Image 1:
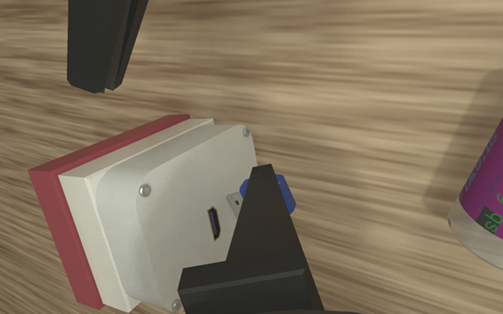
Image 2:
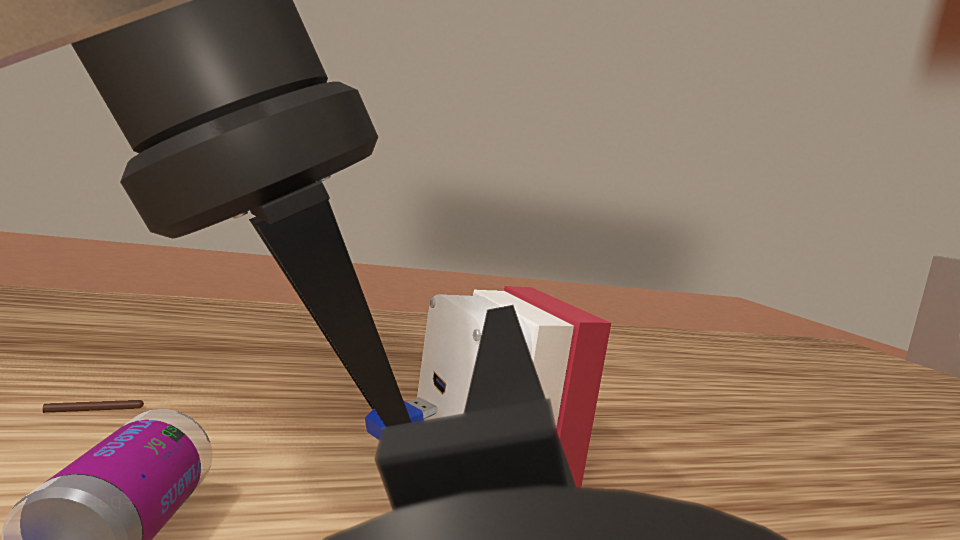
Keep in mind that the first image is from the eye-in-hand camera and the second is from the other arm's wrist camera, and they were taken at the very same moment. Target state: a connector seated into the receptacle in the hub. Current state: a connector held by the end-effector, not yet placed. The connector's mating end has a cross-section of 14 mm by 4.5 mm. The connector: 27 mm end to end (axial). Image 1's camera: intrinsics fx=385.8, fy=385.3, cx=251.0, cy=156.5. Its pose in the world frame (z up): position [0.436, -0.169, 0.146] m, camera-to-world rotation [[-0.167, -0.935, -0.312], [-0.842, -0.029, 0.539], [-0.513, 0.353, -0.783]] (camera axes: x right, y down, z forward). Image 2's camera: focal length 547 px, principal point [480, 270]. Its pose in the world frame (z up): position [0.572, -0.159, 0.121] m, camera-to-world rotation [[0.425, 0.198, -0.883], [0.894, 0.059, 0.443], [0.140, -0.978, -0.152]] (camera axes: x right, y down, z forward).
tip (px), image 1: [233, 208]
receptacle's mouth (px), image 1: [214, 222]
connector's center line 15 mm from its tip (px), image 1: [262, 200]
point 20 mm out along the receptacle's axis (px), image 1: [252, 228]
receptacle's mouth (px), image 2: [439, 383]
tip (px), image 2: [428, 405]
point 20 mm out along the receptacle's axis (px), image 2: [396, 385]
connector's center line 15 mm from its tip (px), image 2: [399, 418]
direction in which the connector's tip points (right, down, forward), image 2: [0.76, -0.22, 0.61]
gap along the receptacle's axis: 5.0 mm
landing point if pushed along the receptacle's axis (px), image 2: [439, 405]
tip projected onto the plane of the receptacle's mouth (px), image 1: [224, 207]
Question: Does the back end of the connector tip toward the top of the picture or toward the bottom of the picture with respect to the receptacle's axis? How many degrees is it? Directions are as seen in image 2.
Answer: 18° down
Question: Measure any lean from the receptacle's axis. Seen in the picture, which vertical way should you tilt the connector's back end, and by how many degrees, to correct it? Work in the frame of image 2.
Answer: Up, 18°
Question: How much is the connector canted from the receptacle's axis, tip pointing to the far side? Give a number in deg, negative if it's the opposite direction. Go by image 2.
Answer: 9
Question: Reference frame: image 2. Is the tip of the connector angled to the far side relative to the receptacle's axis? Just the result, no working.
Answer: yes
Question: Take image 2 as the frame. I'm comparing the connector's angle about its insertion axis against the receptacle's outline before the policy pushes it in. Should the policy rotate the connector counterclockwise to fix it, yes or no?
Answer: No.
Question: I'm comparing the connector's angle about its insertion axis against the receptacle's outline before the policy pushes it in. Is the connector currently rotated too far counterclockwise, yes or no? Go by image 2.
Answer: Yes.
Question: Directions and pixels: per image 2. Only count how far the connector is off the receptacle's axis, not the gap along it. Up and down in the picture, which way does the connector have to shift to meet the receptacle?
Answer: Up
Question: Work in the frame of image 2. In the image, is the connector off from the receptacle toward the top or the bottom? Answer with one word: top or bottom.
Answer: bottom
